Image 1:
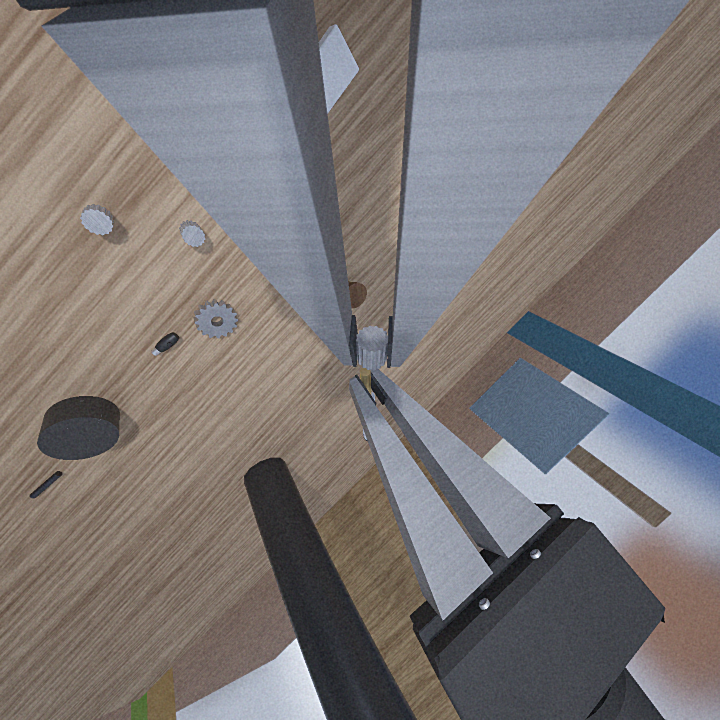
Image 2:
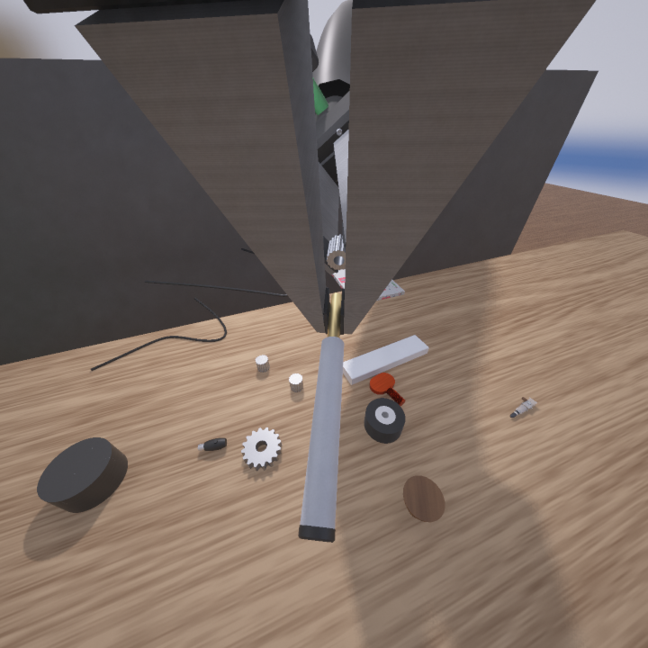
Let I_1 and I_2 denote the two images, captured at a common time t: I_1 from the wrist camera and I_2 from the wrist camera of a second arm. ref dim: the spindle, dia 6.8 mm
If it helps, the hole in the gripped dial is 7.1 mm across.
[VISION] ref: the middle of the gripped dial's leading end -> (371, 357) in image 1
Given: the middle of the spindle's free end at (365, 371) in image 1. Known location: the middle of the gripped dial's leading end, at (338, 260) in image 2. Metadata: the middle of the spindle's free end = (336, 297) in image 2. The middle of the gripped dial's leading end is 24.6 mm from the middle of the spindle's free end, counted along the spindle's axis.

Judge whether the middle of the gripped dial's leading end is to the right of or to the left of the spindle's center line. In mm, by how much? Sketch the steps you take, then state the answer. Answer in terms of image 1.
Leading end at (371, 357), spindle at (365, 371)
Gap along the axis ≈ 24.6 mm
Pushed straight on, it lands at (372, 381)
Its miss has a component of 7.0 px to the right
Scale that way ≈ 1.65 px/mm
Offset = 7.0 / 1.65 = 4.2 mm
=> Right, 4.2 mm
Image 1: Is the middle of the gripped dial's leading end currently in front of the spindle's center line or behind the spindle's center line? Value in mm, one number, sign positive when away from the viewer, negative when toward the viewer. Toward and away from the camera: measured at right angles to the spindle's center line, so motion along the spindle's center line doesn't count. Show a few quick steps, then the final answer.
Image 1: leading end at (371, 357), spindle at (365, 371)
Image 2: leading end at (338, 260), spindle at (336, 297)
Let g be the gap along the axis, d the offset away from image 1's camera, and s the offset to the right in image 1
s ≈ 4.3 mm
In image 1 it looks 7.1 mm out along the axis: 0.54 g + 0.84 d - 0.02 s = 7.1
In image 2 it looks 23.2 mm out along the axis: 0.7 g - 0.59 d + 0.41 s = 23.2
Solving: g = 24.5 mm, d = -7.2 mm
=> -7.2
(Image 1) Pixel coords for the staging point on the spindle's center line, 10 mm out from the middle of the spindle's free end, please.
(364, 362)
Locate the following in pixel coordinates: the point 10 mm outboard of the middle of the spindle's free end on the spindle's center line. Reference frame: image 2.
(337, 285)
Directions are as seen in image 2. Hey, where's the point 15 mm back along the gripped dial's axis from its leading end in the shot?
(340, 246)
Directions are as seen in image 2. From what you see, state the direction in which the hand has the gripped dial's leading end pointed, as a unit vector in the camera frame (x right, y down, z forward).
[-0.11, 0.79, -0.60]
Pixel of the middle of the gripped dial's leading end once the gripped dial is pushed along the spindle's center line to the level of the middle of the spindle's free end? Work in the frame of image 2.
(336, 286)
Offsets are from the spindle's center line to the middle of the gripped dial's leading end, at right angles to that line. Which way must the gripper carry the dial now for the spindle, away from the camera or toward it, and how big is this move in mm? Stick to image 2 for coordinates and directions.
Away from the camera, 8.4 mm.
